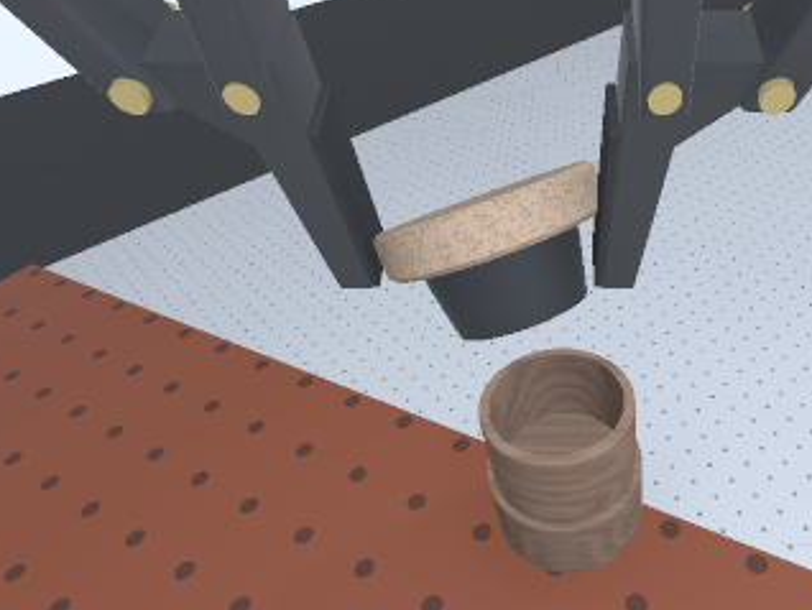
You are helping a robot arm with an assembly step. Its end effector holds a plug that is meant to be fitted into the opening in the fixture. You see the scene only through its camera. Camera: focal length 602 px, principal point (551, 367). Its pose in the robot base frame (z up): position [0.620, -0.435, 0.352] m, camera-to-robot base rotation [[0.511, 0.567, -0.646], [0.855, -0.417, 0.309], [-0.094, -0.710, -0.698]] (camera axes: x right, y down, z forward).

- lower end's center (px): (523, 312)
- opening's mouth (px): (556, 401)
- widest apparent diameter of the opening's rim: 136 px
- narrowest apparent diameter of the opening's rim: 101 px
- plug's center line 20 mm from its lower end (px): (490, 221)
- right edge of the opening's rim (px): (623, 391)
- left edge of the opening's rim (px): (488, 411)
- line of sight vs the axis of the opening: 43°
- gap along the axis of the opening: 29.1 mm
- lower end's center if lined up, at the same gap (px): (543, 309)
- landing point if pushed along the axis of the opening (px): (538, 403)
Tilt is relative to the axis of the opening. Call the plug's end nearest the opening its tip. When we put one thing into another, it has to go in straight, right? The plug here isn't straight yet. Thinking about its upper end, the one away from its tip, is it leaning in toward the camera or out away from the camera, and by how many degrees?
Out away from the camera, 25 degrees.
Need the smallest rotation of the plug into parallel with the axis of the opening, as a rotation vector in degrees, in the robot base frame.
[0, 27, 0]
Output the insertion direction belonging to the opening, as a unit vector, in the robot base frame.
[0.00, 0.00, -1.00]
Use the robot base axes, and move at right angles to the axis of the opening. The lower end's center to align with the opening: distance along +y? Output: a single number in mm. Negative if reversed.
+4.1
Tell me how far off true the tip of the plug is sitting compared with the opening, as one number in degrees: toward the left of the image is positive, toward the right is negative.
-11°
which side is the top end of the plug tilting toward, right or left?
left
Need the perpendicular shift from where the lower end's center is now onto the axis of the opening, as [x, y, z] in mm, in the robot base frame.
[1.9, 4.1, 0.0]
